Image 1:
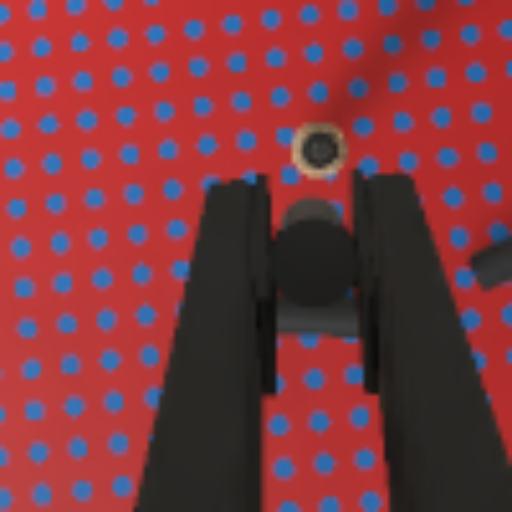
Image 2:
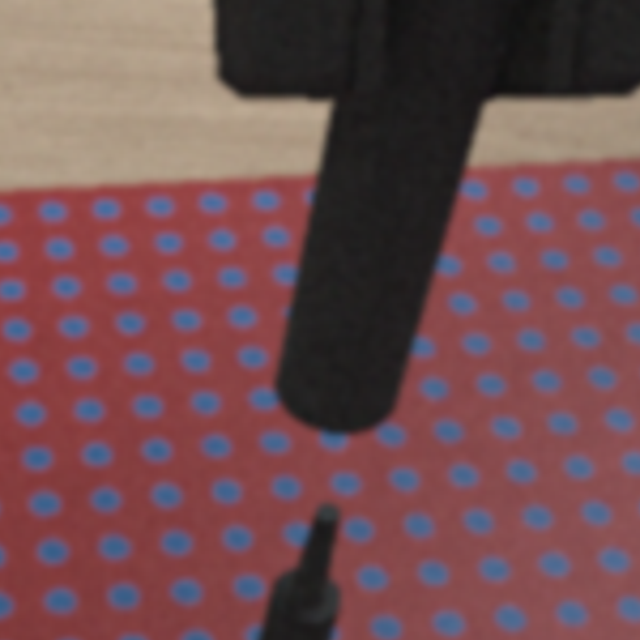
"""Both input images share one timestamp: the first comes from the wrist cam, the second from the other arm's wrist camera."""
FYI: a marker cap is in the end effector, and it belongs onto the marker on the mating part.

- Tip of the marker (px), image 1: (321, 151)
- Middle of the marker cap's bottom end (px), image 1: (312, 230)
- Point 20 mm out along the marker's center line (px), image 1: (322, 152)
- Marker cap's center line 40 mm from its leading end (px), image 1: (313, 256)
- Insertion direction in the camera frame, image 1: [0.05, 0.13, 0.99]
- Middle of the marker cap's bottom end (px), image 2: (335, 391)
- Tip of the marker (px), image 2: (328, 511)
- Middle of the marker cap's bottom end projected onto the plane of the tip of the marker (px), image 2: (333, 398)
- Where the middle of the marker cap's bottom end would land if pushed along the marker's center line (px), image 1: (312, 229)
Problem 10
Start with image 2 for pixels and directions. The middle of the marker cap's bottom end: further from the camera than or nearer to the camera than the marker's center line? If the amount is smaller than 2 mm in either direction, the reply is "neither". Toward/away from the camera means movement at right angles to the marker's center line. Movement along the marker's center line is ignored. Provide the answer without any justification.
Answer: Further
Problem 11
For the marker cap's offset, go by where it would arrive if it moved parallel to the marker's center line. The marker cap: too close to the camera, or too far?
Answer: Too far
